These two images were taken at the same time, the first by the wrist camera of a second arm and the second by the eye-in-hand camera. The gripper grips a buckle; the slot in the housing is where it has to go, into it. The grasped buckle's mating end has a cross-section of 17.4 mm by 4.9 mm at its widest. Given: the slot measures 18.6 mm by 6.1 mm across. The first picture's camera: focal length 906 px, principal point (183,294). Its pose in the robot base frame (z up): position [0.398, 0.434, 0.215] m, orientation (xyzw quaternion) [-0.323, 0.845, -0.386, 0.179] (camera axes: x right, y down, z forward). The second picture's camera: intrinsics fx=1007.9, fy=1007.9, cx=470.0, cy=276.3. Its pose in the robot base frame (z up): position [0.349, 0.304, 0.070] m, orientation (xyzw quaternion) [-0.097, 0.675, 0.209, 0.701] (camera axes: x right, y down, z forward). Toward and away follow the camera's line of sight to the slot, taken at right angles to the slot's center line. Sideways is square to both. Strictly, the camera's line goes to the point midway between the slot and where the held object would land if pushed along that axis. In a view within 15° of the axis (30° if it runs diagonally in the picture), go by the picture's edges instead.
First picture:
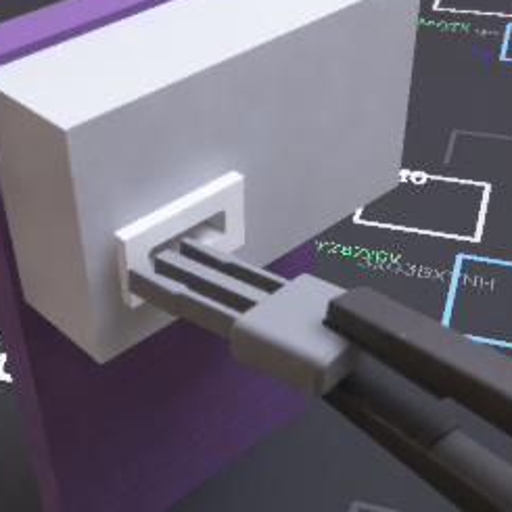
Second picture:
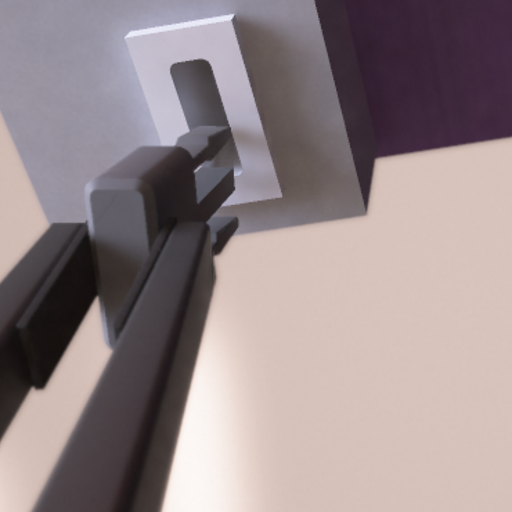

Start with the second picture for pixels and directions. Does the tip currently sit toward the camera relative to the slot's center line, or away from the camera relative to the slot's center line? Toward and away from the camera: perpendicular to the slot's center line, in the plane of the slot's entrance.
Away

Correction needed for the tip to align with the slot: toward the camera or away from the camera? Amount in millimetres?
Toward, 6.8 mm

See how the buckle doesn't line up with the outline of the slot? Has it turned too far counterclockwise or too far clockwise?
clockwise

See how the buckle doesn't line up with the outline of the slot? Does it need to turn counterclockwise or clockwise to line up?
counterclockwise

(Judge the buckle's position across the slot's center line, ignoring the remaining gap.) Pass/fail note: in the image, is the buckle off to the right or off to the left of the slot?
Off to the right

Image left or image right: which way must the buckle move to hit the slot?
Image left

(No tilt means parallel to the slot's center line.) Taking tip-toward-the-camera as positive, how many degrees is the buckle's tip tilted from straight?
-8 degrees

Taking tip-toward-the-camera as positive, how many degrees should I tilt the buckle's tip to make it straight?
8 degrees

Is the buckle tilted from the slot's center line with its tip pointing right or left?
Right

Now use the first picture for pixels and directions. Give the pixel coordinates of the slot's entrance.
(188,242)

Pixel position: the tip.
(158,264)

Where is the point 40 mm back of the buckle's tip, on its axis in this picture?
(354,352)

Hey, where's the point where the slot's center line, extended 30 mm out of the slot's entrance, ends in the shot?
(308,319)

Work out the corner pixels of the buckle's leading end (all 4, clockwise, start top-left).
(129,268), (186,236), (185,260), (128,292)

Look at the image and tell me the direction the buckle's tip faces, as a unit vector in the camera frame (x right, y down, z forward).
[-0.78, -0.36, 0.52]

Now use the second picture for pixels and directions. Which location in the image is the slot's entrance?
(207,121)

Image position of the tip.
(218,177)

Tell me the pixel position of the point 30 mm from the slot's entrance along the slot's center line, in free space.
(155,215)

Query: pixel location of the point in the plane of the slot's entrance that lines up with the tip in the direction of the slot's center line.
(220,173)

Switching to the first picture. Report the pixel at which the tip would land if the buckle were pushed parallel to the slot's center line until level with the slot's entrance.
(152,260)

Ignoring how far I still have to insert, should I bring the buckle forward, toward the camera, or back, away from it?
I should bring it back.

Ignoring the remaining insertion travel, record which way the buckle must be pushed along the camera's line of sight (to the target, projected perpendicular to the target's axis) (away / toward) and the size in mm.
Away, 5.7 mm
